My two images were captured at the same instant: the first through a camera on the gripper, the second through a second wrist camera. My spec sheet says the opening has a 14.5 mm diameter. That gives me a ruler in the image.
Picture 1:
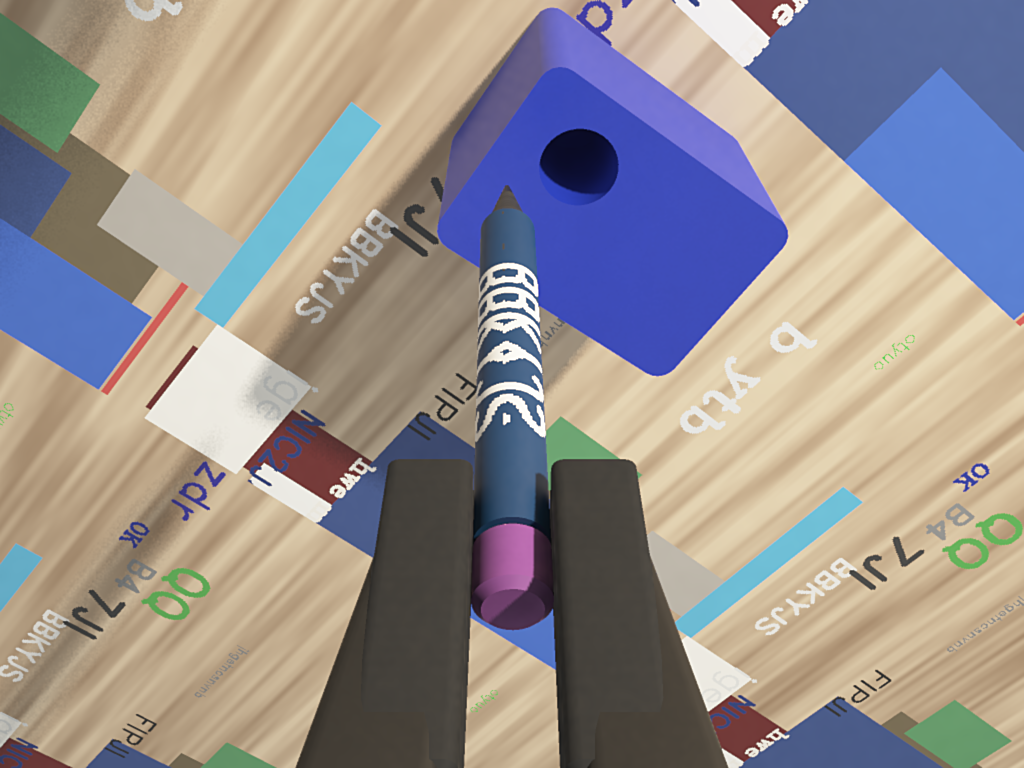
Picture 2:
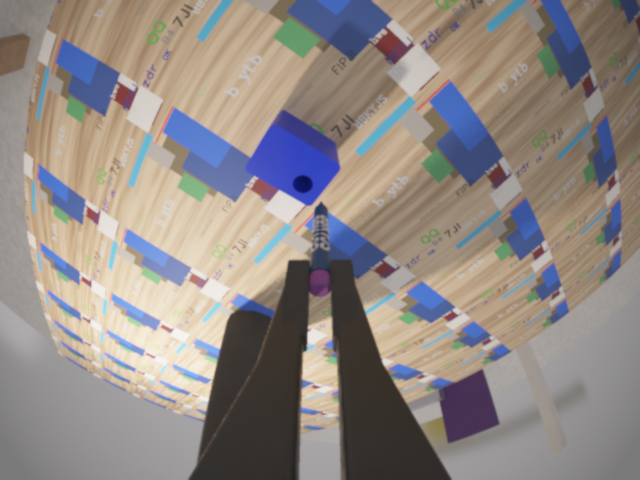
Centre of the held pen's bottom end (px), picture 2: [321, 201]
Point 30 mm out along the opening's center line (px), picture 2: [300, 206]
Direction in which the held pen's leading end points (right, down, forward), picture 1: [-0.01, -0.63, 0.78]
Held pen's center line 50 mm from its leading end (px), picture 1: [509, 375]
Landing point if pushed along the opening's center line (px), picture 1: [507, 150]
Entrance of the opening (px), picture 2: [302, 184]
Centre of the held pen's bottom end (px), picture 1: [507, 187]
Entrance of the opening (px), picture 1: [578, 167]
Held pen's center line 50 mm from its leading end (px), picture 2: [320, 240]
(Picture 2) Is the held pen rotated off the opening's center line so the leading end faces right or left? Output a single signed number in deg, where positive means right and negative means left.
1.3
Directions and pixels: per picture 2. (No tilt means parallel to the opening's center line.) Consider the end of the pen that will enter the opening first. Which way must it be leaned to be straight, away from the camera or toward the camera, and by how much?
Toward the camera, 7.8°
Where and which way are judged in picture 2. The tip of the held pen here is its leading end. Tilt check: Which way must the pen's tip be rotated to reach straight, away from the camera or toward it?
The tip must be rotated 7.8° toward the camera.
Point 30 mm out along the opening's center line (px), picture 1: [588, 232]
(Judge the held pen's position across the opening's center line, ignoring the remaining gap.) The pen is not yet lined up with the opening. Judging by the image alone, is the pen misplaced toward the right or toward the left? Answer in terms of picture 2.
Toward the right
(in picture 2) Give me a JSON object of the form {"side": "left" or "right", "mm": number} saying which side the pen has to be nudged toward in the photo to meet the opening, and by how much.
{"side": "left", "mm": 13.0}
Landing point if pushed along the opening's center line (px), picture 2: [321, 188]
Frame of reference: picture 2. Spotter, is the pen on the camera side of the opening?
No
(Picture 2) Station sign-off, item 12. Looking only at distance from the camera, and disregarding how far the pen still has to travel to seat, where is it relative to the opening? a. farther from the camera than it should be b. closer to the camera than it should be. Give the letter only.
a
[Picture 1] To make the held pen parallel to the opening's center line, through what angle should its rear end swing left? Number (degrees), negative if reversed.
0.2
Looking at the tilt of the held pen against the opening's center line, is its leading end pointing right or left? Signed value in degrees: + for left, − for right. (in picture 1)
0.2
